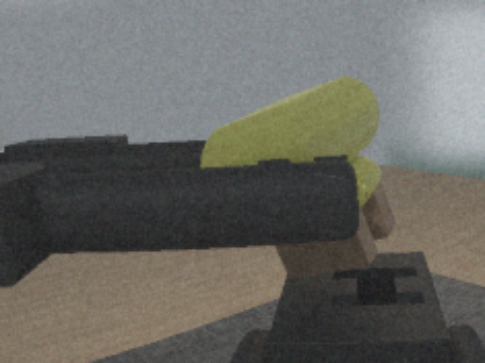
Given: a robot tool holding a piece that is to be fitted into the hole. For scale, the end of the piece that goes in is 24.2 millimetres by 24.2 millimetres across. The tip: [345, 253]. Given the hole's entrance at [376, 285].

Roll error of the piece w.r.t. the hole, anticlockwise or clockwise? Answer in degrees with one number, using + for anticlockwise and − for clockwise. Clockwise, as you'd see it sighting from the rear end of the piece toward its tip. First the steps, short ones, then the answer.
Across its tip, its midline runs from [310, 259] to [382, 245]
Matched to the hole, that would run from [306, 266] to [384, 239]
So it's rolled about 21° clockwise
=> -21
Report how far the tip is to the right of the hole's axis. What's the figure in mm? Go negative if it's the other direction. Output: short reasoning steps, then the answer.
Tip at [345, 253], hole at [376, 285]
Gap along the axis ≈ 10.0 mm
Pushed straight in, it lands at [346, 285]
Its miss has a component of 29.6 px to the left
Scale that way ≈ 3.57 px/mm
Offset = 29.6 / 3.57 = 8.3 mm
=> -8.3
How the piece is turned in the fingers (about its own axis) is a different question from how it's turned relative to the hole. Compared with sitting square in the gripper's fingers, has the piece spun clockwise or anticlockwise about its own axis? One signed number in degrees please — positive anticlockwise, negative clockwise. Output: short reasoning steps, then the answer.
Across its tip, its midline runs from [310, 259] to [382, 245]
Square in the fingers, that would run from [306, 268] to [383, 236]
So it's rolled about 32° clockwise
=> -32
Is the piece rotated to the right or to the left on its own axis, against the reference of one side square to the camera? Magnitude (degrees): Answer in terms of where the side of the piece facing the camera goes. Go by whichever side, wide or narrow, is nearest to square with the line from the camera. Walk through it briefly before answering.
Across its tip, its midline runs from [310, 259] to [382, 245]
Square to the camera, that would run from [306, 268] to [384, 237]
So it's rolled about 30° to the left
=> left, 30 degrees
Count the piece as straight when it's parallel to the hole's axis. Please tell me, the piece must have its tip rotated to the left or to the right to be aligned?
To the left.
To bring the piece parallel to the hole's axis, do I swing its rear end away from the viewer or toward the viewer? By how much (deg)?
toward, 1 degree
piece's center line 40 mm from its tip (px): [291, 117]
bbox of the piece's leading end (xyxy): [296, 229, 392, 277]
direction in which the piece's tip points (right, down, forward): [0.35, 0.93, 0.12]
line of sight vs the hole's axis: 65 degrees
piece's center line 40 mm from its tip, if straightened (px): [340, 108]
